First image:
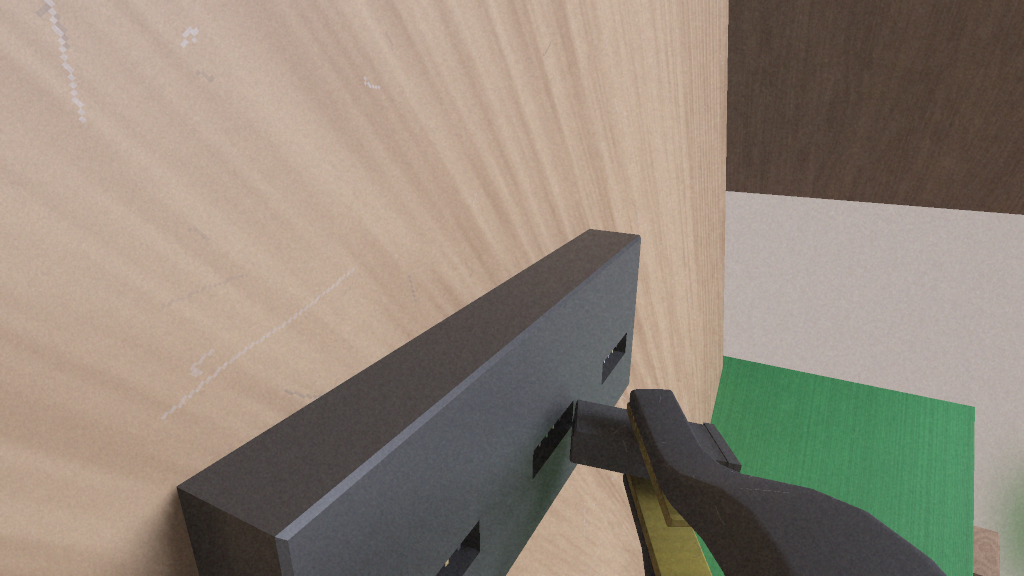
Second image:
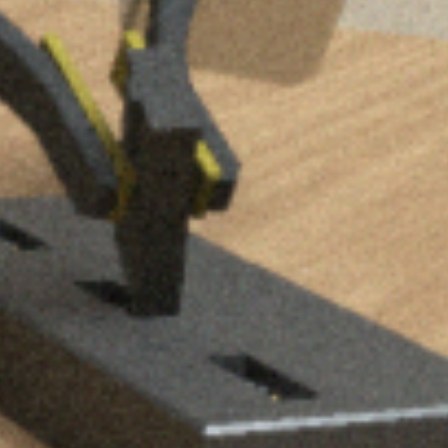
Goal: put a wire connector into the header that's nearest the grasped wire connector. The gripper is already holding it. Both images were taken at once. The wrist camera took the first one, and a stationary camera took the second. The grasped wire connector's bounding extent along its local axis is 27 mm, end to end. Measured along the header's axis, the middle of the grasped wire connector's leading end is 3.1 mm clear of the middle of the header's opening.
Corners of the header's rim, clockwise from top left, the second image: [70, 282], [112, 279], [178, 315], [134, 318]
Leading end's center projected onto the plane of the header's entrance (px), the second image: [144, 300]
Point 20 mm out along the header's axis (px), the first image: [663, 470]
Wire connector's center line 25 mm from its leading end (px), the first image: [712, 456]
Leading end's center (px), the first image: [573, 427]
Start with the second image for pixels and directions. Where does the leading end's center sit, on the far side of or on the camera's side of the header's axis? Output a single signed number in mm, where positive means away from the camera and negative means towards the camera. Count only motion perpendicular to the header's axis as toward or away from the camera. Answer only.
-0.3
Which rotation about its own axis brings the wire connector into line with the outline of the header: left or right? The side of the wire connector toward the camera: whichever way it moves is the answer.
Right
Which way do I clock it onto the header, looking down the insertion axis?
Counterclockwise
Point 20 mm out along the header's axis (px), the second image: [132, 140]
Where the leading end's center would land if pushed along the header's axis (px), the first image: [557, 423]
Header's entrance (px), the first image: [554, 437]
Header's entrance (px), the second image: [123, 298]
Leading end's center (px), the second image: [145, 276]
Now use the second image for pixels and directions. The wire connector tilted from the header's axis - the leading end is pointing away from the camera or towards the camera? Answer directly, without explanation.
Away
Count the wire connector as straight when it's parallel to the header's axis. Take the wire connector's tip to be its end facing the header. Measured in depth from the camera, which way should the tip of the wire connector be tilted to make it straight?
Toward the camera
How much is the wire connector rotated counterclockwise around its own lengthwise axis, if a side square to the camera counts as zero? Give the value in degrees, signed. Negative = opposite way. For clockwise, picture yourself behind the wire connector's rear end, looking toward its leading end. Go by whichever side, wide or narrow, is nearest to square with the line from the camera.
+12
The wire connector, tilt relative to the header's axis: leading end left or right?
Left
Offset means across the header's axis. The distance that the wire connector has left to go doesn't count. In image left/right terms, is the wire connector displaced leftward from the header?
No
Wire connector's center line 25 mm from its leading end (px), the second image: [162, 99]
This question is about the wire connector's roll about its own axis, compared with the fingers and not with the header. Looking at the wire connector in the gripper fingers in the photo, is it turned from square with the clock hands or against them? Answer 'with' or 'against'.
with
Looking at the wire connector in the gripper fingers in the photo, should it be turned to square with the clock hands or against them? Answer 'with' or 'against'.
against
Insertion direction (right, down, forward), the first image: [-0.89, -0.16, 0.44]
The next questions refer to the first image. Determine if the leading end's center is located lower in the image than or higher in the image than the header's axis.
Higher
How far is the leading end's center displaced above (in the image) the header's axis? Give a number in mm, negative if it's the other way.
+2.6
